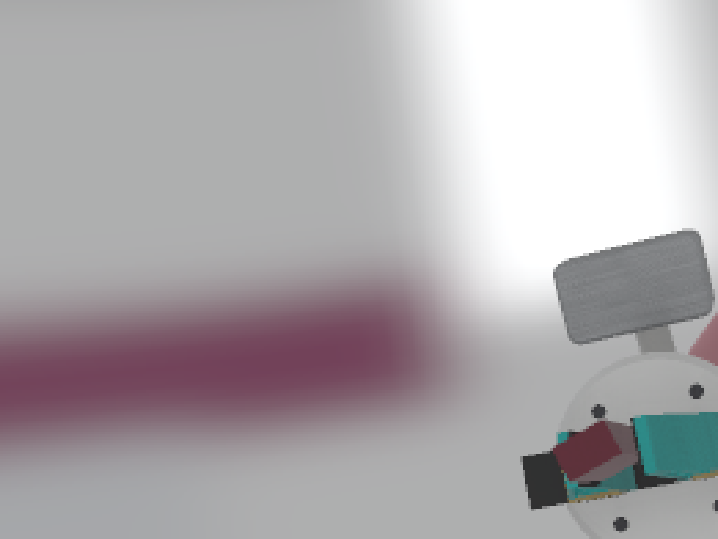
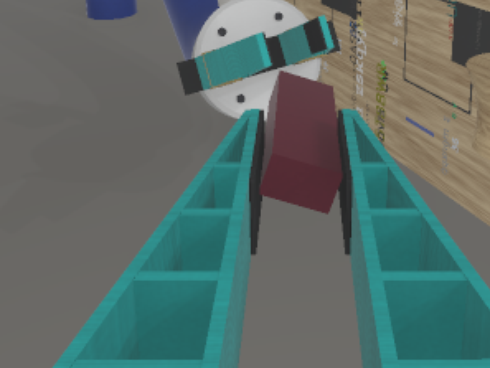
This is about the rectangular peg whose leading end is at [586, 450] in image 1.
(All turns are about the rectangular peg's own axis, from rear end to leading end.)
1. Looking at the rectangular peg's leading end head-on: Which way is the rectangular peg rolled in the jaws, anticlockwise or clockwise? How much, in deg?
18.0° anticlockwise

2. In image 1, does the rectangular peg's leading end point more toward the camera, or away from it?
toward
